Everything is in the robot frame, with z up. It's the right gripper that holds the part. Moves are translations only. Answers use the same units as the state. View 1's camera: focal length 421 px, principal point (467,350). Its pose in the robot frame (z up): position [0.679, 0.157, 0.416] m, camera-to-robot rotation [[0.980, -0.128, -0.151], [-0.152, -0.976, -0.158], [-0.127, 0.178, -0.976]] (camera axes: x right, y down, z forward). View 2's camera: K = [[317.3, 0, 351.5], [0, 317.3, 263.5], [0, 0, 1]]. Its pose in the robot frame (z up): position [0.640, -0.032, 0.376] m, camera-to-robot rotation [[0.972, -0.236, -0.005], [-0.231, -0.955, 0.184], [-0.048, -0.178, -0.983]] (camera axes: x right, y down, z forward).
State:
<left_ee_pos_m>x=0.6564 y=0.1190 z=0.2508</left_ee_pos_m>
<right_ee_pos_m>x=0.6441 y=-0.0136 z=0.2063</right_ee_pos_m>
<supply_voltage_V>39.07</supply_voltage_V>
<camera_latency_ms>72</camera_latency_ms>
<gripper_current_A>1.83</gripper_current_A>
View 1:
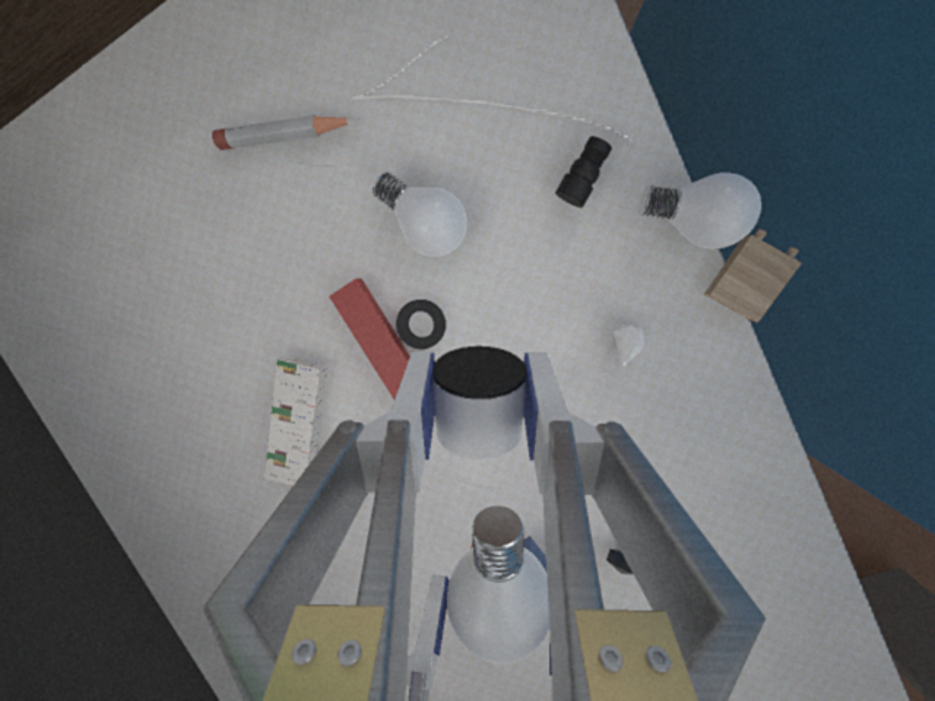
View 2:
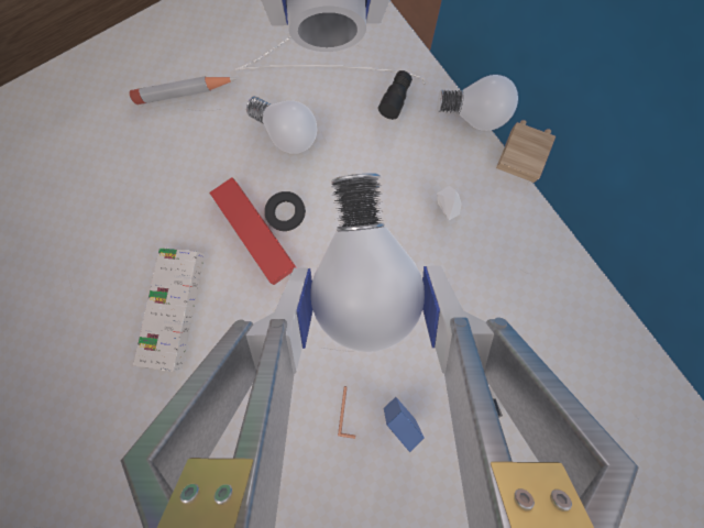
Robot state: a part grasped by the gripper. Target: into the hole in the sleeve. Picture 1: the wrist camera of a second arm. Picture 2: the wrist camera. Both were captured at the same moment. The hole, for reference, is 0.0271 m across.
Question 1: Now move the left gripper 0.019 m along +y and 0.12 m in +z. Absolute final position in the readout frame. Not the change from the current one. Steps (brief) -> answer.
Now at x=0.6564 y=0.1190 z=0.2508
Move by x=0.0000 y=0.0190 z=0.1200
x: 0.6564 + 0.0000 = 0.6564
y: 0.1190 + 0.0190 = 0.1380
z: 0.2508 + 0.1200 = 0.3708
Final answer: x=0.6564 y=0.1380 z=0.3708
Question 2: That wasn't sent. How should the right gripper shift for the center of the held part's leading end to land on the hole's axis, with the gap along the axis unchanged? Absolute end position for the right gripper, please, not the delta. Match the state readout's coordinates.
x=0.6350 y=-0.0138 z=0.2121
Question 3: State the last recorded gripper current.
1.83 A
